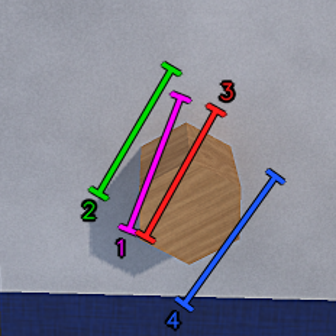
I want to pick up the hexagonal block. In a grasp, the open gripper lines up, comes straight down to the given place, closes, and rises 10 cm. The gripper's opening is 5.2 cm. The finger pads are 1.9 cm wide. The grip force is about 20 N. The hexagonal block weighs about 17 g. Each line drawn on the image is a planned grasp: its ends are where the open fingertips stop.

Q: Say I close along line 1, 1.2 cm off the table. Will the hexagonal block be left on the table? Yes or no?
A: No
